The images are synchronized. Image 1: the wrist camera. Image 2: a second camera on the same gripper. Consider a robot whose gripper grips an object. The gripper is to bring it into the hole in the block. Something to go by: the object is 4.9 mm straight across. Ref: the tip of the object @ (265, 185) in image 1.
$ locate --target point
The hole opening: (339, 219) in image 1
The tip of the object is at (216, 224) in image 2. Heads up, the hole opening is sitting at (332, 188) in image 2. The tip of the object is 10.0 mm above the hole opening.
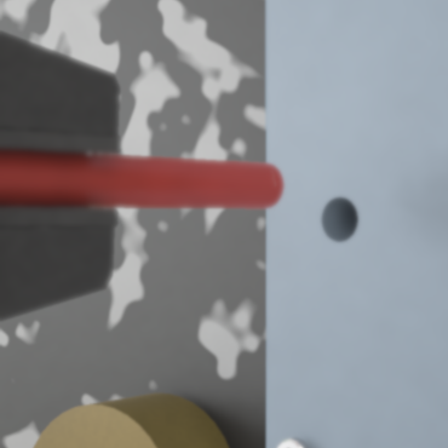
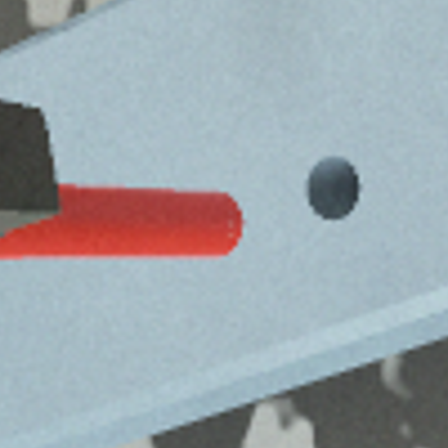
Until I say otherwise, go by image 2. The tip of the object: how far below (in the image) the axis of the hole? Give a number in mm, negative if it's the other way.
3.0
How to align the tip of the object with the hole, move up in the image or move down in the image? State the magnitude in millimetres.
Up, 3.0 mm
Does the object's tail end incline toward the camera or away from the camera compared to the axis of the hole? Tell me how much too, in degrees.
0°
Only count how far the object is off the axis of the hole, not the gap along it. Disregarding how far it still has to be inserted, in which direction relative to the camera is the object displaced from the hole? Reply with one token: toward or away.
away
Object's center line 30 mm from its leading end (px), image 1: (20, 178)
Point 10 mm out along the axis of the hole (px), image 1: (280, 219)
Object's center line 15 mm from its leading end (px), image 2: (63, 221)
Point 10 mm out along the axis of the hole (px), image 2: (248, 183)
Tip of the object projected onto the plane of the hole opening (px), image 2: (303, 225)
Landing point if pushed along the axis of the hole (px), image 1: (325, 188)
